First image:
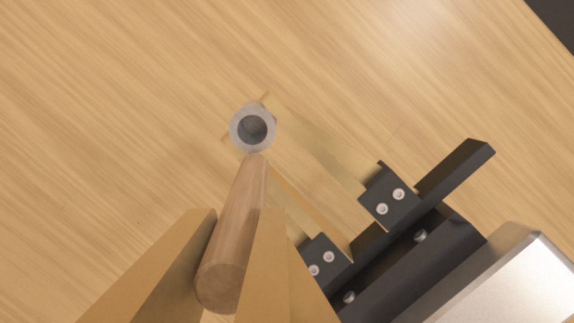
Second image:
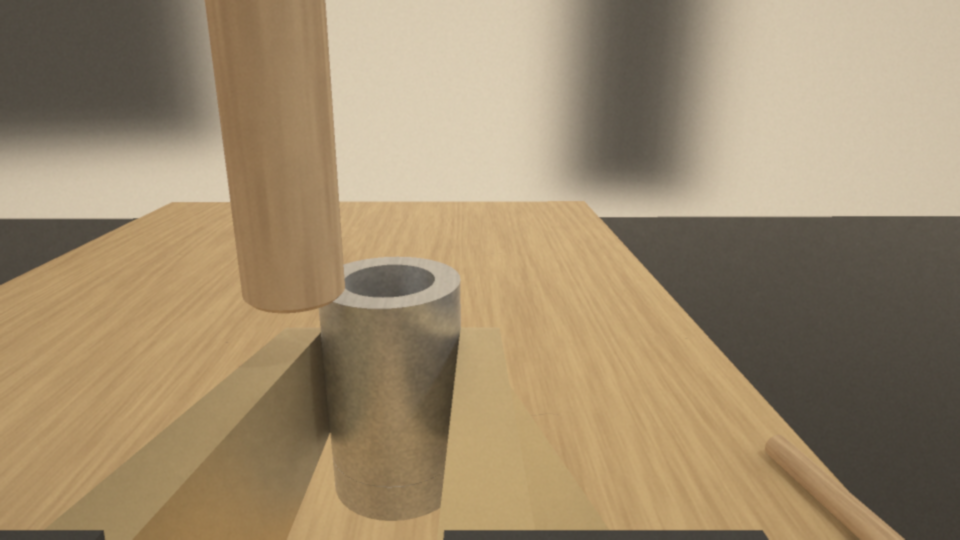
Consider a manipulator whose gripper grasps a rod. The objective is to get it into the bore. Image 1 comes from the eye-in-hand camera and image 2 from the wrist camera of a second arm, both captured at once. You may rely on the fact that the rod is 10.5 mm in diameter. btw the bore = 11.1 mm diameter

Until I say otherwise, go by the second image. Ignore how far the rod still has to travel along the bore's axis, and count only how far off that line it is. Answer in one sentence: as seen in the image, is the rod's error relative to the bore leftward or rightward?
Its error is leftward.

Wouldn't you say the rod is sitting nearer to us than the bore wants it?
Yes
